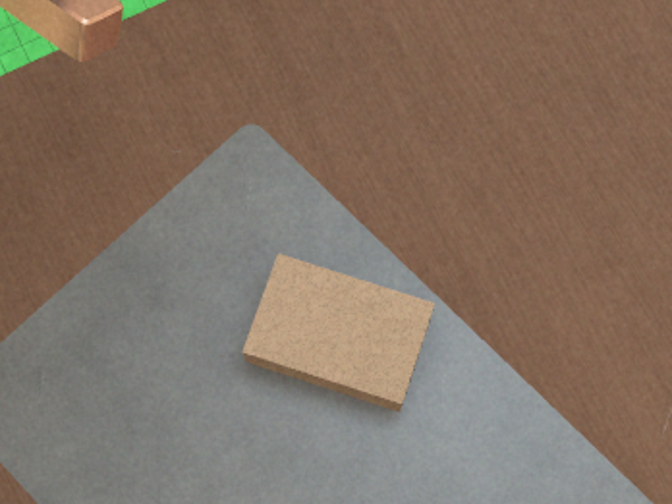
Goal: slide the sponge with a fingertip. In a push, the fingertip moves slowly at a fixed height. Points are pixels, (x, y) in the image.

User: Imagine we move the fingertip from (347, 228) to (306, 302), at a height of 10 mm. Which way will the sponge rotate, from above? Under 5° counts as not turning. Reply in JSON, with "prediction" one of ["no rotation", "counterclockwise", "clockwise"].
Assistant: {"prediction": "counterclockwise"}
